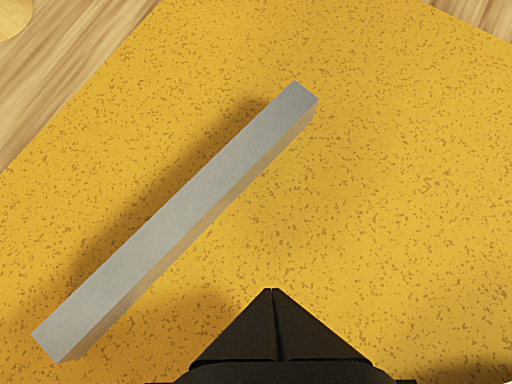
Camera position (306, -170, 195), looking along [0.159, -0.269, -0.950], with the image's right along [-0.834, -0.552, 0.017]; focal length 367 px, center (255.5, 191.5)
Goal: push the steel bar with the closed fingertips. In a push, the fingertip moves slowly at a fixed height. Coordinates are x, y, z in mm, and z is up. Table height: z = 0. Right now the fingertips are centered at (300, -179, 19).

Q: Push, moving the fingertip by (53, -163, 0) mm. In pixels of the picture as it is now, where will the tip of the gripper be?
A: (343, 16)

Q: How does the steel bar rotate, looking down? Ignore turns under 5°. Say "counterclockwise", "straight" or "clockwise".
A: straight

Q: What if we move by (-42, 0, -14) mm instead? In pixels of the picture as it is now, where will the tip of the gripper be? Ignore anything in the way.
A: (342, 353)

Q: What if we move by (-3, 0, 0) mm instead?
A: (276, 306)

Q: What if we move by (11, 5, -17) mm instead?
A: (245, 300)

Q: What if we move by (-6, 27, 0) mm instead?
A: (248, 363)
